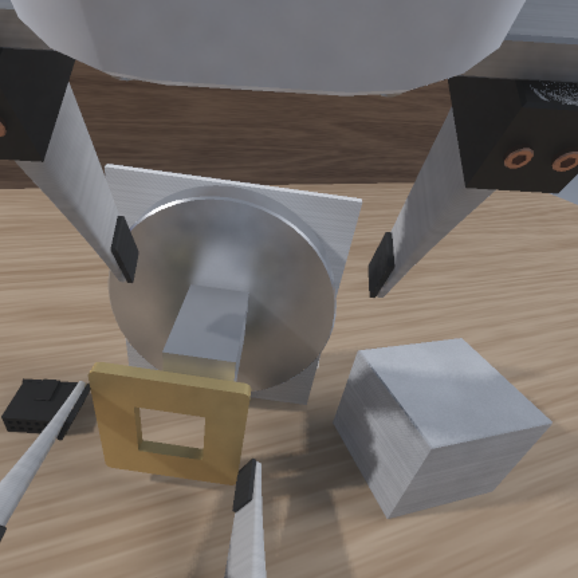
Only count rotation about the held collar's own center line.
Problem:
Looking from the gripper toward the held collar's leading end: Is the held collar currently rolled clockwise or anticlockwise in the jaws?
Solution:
anticlockwise

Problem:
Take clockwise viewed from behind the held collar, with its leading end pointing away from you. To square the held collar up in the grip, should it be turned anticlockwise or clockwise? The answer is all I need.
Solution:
clockwise
